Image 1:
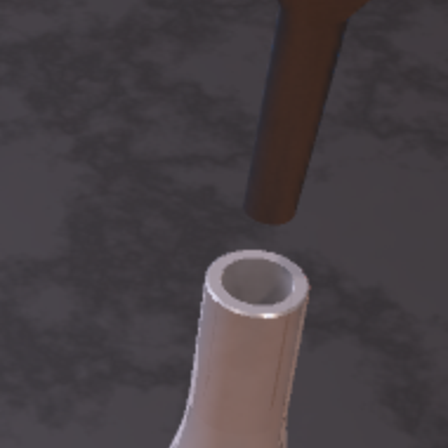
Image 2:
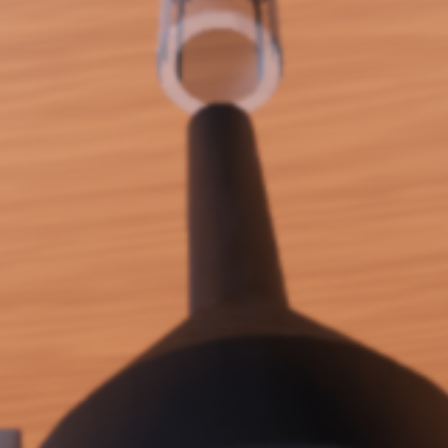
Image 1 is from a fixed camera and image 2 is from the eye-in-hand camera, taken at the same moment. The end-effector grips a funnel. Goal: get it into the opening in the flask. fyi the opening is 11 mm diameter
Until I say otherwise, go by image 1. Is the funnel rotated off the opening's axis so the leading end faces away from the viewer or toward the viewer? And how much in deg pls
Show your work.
If it were straight, the funnel would be seen about 52° from end-on
It's seen about 54° from end-on
Its back end leans 54 - 52 = 2° away from the viewer, so its leading end points toward the viewer
So: Toward, 2°

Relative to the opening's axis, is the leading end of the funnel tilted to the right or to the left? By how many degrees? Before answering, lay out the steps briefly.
Leading end at [269, 208]
30 mm back along its center line: [309, 32]
If it were straight, that would be at [297, 33]
The difference has a component of 11.6 px to the right
At about 7.52 px/mm, that's 11.6 / 7.52 = 1.5 mm
Its back end leans asin(1.5 / 30) = 3° that way, so its leading end points to the left
So: Left, 3°
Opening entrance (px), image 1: [257, 281]
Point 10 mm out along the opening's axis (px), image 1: [266, 229]
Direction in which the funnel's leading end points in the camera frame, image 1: [-0.05, 0.73, 0.68]
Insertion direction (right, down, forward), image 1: [0.00, 0.72, 0.69]
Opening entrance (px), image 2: [219, 67]
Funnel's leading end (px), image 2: [220, 131]
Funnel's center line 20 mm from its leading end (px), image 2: [231, 239]
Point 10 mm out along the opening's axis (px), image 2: [220, 111]
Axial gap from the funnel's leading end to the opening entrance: 13.9 mm
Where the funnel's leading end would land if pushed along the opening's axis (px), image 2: [219, 67]
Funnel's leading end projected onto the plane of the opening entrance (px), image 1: [257, 281]
